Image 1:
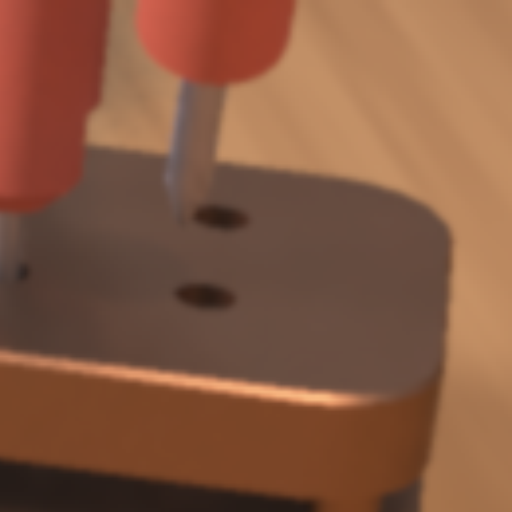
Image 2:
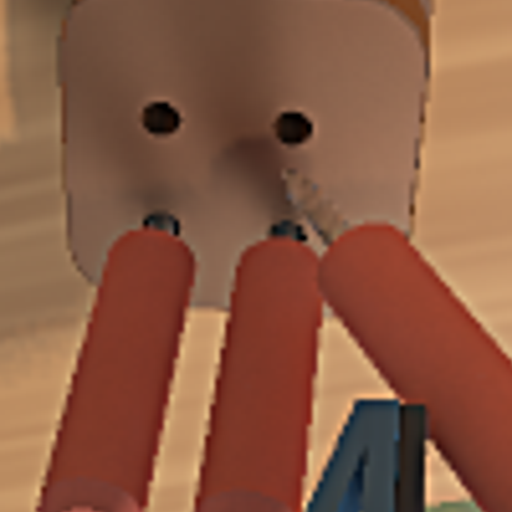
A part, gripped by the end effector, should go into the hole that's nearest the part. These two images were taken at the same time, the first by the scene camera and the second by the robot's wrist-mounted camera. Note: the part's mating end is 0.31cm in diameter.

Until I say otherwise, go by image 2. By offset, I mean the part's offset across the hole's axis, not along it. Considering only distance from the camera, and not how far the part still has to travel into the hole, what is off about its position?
It is too far from the camera
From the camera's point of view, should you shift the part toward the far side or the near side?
The near side
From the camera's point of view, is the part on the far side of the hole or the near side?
The far side
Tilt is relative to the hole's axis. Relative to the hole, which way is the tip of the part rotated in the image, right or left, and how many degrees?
Left, 27 degrees
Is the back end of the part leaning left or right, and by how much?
Right, 27°
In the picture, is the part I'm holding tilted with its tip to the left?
Yes
